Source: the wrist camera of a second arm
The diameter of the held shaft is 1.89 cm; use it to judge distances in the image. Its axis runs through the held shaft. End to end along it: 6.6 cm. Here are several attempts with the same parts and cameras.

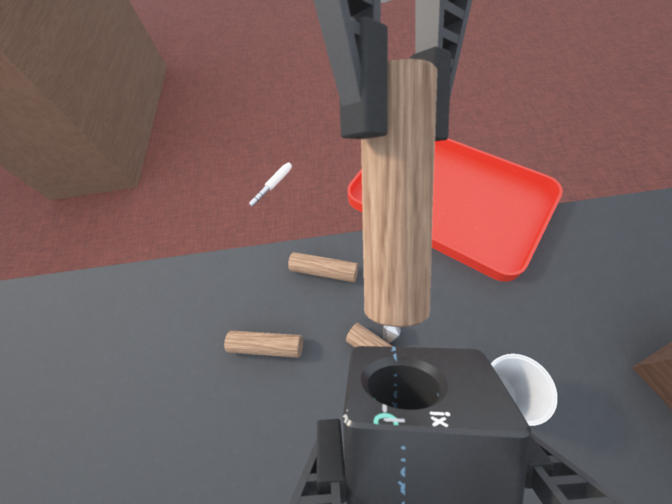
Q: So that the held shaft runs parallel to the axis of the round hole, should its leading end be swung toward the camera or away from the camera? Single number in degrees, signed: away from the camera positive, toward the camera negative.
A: 0.0

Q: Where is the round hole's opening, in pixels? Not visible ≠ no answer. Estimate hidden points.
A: [403, 379]

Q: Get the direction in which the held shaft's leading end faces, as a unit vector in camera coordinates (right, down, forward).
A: [0.04, 0.97, 0.22]

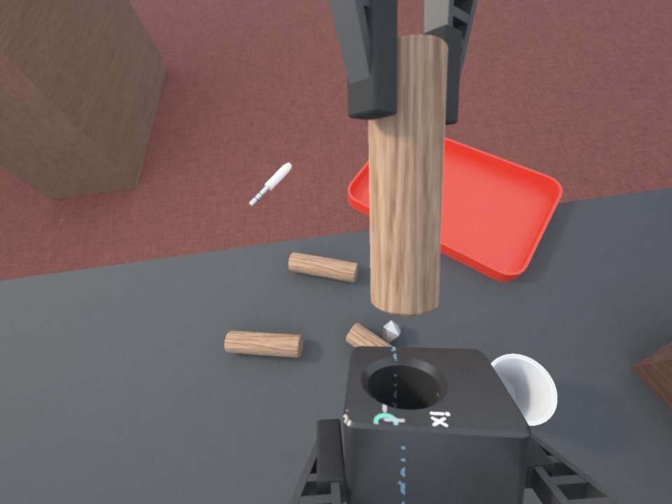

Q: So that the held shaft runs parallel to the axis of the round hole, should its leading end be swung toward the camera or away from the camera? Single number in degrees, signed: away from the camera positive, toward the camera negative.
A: 0.0

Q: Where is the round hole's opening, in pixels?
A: [403, 379]

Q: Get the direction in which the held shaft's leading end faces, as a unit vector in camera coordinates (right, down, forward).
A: [0.04, 0.97, 0.22]

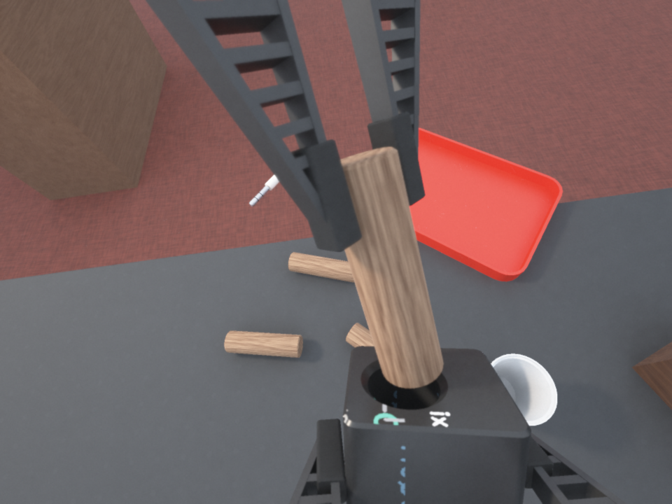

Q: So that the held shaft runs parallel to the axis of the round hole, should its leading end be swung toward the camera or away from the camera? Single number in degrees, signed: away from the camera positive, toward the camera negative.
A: -11.7

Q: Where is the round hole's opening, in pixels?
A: [403, 379]

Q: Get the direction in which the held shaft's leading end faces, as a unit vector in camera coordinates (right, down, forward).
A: [0.29, 0.89, 0.35]

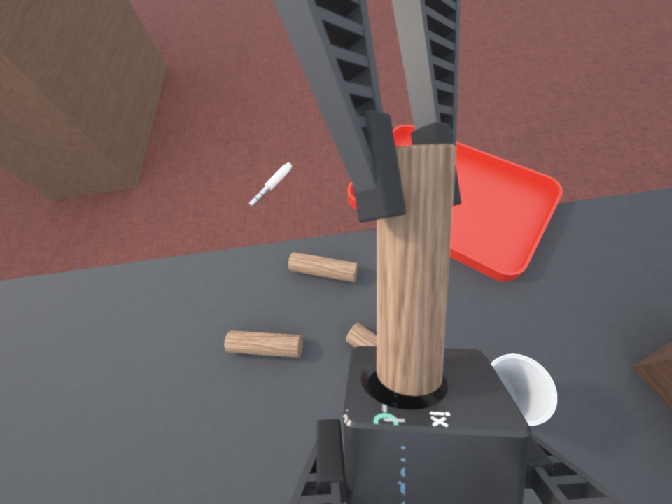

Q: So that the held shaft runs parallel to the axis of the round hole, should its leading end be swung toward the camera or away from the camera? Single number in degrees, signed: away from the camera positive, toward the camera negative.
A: -2.3

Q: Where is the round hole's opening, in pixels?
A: [403, 379]

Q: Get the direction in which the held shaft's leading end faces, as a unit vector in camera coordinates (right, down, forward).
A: [0.04, 0.96, 0.26]

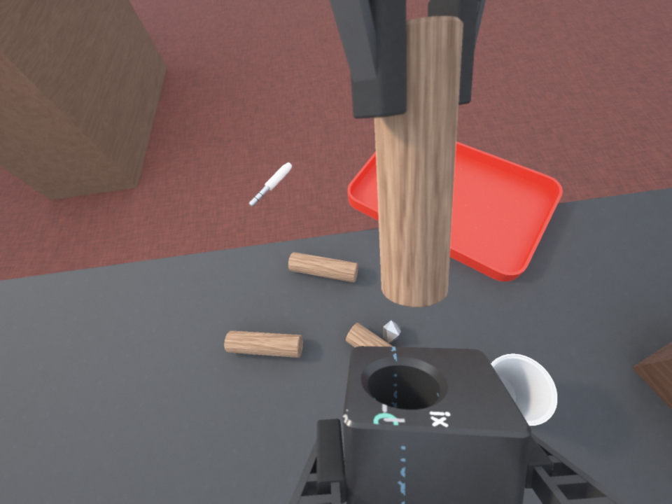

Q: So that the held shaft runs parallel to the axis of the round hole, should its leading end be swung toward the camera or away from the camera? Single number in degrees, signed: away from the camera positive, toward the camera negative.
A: -11.9

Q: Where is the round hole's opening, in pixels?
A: [403, 379]

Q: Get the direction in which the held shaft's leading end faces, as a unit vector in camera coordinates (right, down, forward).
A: [0.10, 0.91, 0.41]
